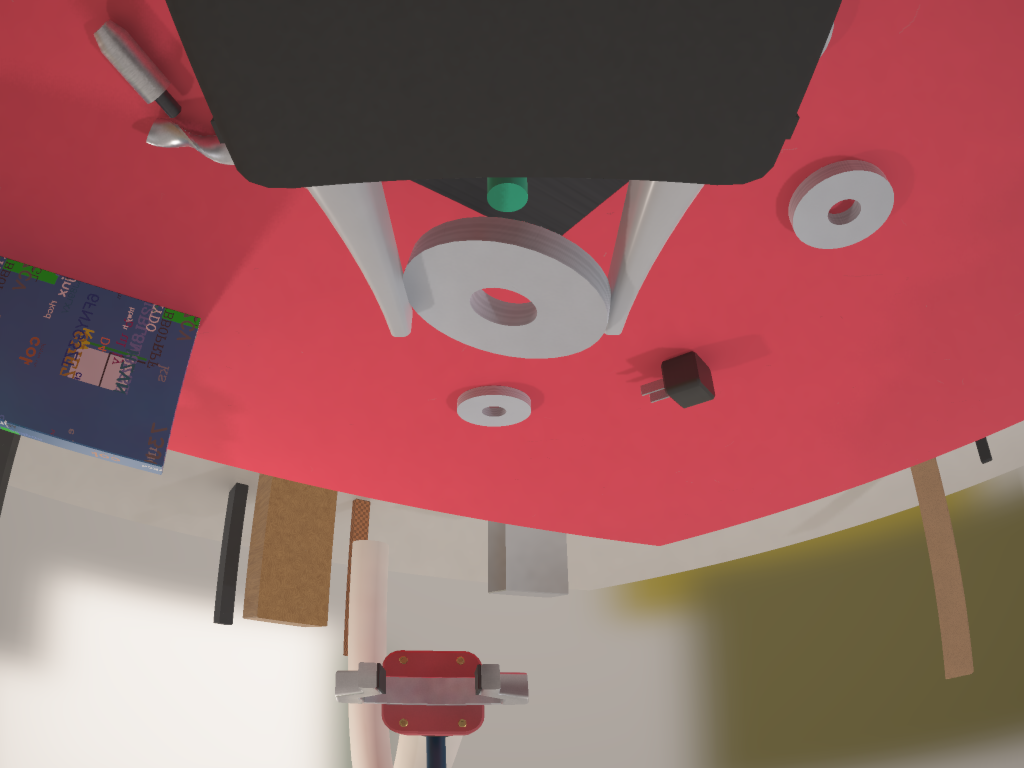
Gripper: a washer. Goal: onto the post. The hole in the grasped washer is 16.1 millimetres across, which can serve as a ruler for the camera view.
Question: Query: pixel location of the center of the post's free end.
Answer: (507, 197)
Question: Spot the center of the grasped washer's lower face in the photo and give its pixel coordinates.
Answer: (509, 284)
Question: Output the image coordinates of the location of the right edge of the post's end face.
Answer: (527, 197)
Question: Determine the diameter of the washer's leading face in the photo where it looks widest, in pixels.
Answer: 204 px
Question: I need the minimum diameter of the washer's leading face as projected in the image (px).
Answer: 113 px
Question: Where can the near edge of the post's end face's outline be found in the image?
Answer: (507, 183)
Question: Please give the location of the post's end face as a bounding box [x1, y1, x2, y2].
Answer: [487, 183, 527, 212]
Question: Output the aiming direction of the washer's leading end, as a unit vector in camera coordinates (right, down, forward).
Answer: [0.20, -0.89, 0.40]
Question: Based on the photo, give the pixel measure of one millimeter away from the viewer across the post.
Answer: 2.7
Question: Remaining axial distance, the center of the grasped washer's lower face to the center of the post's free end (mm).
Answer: 28 mm
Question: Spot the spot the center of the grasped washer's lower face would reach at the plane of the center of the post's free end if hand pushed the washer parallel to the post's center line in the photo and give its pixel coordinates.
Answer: (508, 203)
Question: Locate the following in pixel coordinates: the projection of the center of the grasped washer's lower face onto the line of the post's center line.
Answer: (508, 279)
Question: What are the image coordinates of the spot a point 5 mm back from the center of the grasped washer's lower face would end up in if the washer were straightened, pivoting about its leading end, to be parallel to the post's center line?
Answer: (509, 301)
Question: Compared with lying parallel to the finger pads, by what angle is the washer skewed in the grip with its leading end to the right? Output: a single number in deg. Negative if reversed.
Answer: 12
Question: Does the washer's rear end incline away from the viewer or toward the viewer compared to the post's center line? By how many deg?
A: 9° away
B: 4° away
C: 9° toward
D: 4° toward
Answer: B
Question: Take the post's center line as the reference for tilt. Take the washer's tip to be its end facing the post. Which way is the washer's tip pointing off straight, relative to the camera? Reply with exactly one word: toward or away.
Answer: toward
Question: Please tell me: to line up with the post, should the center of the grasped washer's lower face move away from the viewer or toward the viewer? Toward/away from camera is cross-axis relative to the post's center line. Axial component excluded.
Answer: Toward
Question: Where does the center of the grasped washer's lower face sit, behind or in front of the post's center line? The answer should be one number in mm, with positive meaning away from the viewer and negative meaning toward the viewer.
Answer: 2
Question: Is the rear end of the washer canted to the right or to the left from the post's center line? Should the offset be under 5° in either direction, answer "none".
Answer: Left
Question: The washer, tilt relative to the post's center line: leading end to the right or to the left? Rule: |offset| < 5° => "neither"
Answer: Right
